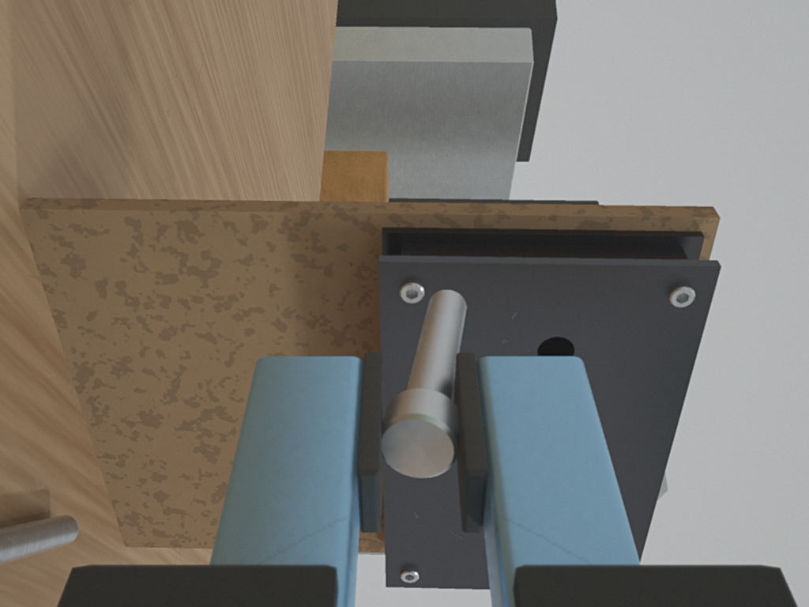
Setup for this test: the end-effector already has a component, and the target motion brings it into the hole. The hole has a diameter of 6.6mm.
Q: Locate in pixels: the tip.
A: [447, 306]

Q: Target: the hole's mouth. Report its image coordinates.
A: [555, 351]

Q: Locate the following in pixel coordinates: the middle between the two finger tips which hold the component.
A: [419, 381]

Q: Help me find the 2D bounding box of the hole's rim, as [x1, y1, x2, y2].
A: [537, 336, 574, 365]

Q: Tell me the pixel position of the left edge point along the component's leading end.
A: [429, 308]

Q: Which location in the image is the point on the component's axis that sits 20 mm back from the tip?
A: [432, 378]

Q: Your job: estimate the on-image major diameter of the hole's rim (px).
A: 38

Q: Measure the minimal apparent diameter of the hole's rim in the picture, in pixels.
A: 29

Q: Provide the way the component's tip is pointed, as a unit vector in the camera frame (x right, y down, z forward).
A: [0.15, -0.48, 0.86]

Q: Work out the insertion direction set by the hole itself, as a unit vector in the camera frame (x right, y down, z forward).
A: [0.03, -0.58, 0.82]

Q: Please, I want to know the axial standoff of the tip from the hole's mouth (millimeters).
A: 10

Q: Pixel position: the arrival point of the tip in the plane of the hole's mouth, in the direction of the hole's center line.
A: [446, 272]

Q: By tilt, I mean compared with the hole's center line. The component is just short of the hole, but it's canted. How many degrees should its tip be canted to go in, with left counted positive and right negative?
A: +6°

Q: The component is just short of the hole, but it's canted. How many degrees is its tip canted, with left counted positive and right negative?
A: -6°

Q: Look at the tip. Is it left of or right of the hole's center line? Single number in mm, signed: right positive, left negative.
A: -17

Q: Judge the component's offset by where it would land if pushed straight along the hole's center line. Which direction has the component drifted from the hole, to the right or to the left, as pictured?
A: It has drifted to the left.

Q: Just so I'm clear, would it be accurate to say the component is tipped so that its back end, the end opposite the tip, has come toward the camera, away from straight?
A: Yes

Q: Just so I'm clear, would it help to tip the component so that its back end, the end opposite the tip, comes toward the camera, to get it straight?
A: No

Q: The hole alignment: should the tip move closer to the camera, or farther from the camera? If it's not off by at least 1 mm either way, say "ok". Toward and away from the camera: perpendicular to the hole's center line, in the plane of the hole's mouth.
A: farther

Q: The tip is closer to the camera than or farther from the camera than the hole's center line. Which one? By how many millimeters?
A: 20 mm closer
